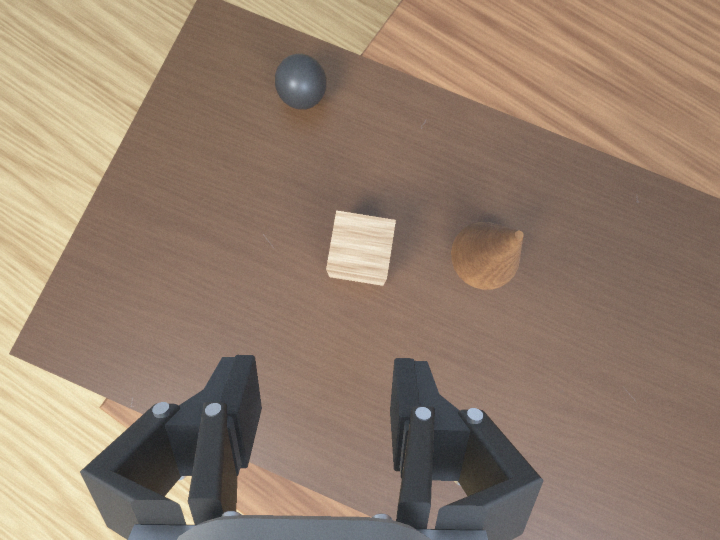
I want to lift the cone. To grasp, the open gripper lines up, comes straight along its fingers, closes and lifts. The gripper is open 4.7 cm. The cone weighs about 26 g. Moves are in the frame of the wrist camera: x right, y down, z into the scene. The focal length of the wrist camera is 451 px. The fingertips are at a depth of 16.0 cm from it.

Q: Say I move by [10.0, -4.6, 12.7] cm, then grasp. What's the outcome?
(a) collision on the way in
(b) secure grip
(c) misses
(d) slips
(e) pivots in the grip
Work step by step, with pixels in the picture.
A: Open fingertips: [461, 260] and [535, 261]
Their height above the table: 2.8 cm
Way in: clear.
The fingers overlap it by 1.4 cm from their tips.
Width at the pads: 2.5 cm
Once gripped, the pads press on it about 25° from head-on.
Weight: about 26 g
Center of mass: [493, 250]
The pads can hold that.
Answer: b

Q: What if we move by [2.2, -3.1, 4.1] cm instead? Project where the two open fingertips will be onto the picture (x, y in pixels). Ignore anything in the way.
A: [330, 289] and [435, 291]

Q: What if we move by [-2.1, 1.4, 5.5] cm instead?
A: [240, 384] and [339, 386]

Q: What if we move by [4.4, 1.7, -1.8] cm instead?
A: [387, 450] and [536, 452]

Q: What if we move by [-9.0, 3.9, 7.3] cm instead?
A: [116, 423] and [207, 424]

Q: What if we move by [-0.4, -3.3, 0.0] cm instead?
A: [248, 289] and [381, 292]

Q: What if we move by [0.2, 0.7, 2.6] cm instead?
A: [276, 385] and [391, 387]

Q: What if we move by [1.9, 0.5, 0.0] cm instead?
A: [312, 398] and [444, 400]

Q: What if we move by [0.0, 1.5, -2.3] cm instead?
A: [242, 451] and [397, 454]
